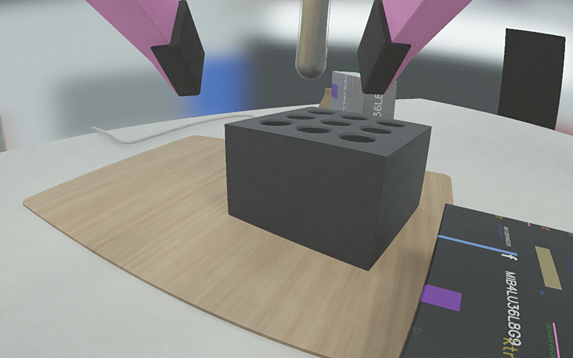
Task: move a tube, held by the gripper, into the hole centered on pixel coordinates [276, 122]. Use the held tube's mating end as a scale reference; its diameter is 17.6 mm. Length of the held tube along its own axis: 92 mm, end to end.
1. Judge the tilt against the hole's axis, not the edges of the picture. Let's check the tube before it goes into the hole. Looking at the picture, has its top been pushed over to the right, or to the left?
Right
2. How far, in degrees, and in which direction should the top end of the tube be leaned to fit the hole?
3° to the left
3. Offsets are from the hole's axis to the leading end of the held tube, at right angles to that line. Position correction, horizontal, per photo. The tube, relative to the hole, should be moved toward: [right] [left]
Left
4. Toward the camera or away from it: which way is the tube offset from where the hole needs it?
Toward
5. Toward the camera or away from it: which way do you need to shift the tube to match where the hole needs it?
Away
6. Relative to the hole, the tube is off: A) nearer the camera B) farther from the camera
A
